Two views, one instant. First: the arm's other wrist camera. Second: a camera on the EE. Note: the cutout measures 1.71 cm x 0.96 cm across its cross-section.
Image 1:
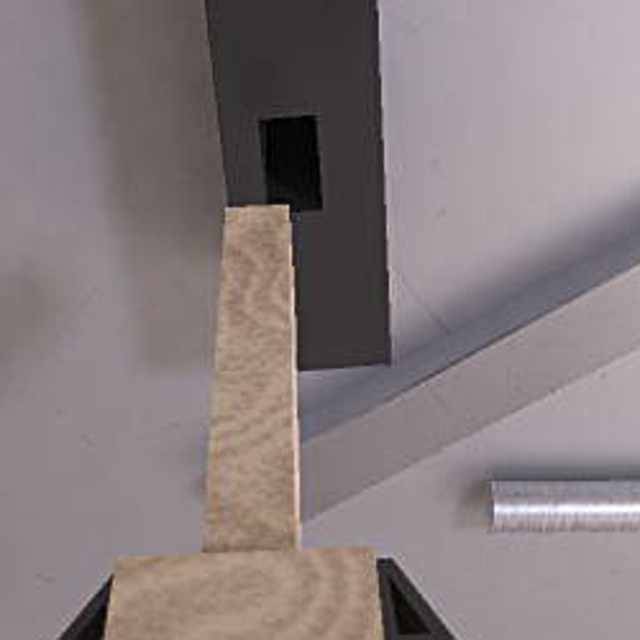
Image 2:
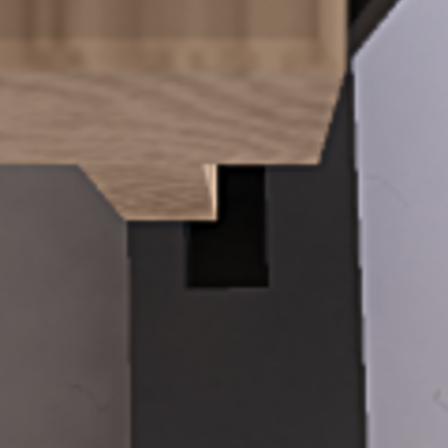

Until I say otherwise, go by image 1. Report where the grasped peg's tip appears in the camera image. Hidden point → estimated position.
(261, 255)

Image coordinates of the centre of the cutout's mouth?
(291, 165)

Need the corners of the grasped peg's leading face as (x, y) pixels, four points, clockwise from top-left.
(230, 209), (284, 206), (290, 298), (239, 301)

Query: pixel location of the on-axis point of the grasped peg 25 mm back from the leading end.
(259, 356)

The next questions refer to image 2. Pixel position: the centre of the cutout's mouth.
(224, 214)

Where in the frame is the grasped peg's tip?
(171, 136)

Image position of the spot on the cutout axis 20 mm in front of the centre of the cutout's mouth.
(223, 187)

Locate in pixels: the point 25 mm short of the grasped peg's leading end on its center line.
(157, 94)

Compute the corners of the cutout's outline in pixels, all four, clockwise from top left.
(181, 143), (264, 141), (268, 287), (185, 289)

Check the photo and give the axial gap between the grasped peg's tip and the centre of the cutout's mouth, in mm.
37

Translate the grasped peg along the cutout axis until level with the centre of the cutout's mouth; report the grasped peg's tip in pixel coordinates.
(182, 195)

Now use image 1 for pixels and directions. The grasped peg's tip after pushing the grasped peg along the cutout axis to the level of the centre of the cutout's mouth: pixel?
(261, 155)

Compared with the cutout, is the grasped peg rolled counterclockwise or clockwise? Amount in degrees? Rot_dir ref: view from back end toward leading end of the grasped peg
2° clockwise

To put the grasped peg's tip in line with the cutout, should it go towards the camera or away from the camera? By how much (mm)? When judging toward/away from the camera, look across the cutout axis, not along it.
2 mm away

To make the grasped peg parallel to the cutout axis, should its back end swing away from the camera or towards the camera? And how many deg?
3° towards

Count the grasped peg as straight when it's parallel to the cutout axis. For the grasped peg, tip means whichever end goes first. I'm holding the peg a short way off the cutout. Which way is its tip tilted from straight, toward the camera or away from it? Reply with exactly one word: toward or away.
toward

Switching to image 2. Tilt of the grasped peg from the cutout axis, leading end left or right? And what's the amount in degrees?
1° right

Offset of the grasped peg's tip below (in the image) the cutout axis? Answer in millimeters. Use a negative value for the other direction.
-2

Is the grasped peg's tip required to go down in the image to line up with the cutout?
yes
